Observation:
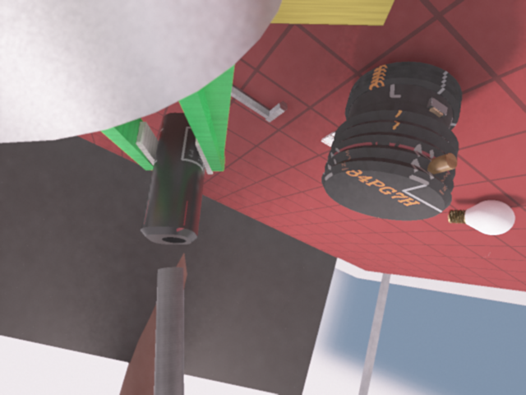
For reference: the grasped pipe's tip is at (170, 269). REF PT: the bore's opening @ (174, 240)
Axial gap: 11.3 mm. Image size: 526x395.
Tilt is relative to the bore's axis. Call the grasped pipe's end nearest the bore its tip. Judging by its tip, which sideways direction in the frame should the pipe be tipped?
Right
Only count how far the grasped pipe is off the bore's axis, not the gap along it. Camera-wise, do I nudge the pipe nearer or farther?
farther
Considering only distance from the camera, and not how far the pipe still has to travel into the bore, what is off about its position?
It is too close to the camera
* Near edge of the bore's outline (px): (174, 237)
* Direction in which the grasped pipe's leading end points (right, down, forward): [-0.11, -0.93, 0.36]
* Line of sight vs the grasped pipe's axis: 81.7°
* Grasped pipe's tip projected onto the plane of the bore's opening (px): (175, 236)
